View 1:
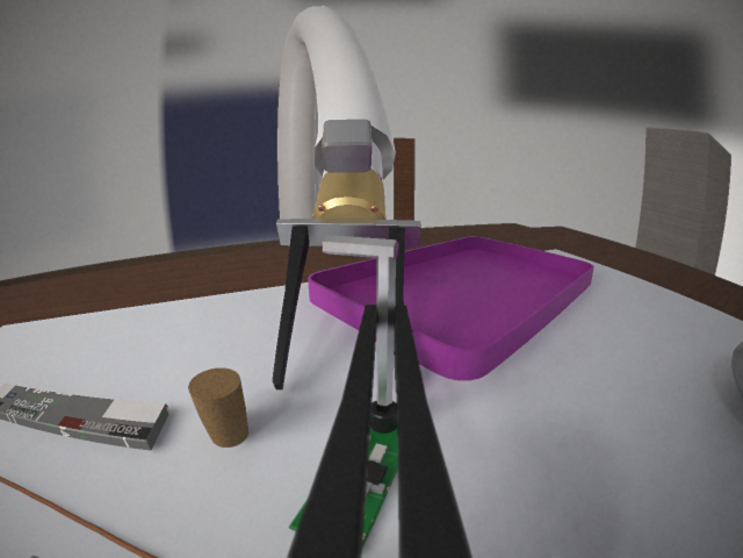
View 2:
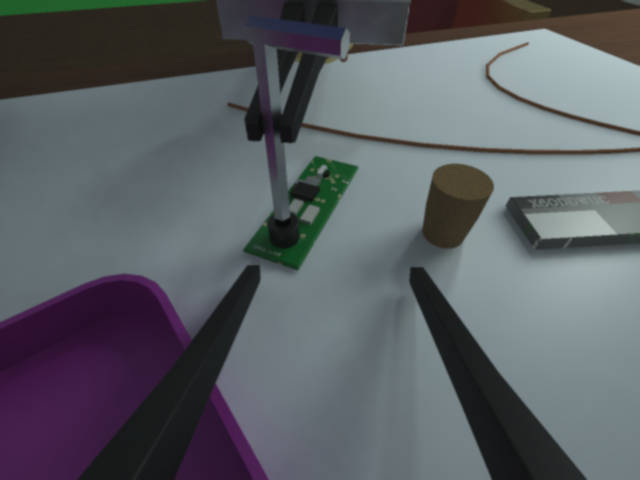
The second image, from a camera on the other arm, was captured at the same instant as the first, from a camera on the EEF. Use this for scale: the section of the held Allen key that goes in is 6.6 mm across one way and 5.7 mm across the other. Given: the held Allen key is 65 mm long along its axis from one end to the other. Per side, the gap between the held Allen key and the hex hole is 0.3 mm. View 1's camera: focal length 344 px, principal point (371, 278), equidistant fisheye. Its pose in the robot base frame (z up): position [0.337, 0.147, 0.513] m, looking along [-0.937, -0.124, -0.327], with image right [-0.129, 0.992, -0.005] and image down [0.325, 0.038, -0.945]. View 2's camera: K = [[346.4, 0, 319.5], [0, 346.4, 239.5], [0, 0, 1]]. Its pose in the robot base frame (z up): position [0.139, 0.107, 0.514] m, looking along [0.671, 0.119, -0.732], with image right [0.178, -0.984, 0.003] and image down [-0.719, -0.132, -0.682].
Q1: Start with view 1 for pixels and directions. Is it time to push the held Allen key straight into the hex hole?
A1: Yes. It's lined up and straight, so guide it straight in.
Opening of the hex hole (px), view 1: (384, 407)
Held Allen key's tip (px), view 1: (384, 401)
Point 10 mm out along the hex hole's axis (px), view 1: (384, 388)
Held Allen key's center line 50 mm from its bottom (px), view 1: (385, 282)
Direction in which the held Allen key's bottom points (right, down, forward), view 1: [0.01, 0.94, 0.33]
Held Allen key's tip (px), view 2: (282, 215)
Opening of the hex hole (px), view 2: (282, 221)
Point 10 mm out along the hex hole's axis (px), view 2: (280, 201)
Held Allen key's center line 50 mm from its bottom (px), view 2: (268, 79)
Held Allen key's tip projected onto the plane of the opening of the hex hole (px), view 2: (282, 221)
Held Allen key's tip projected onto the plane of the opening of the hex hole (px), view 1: (384, 407)
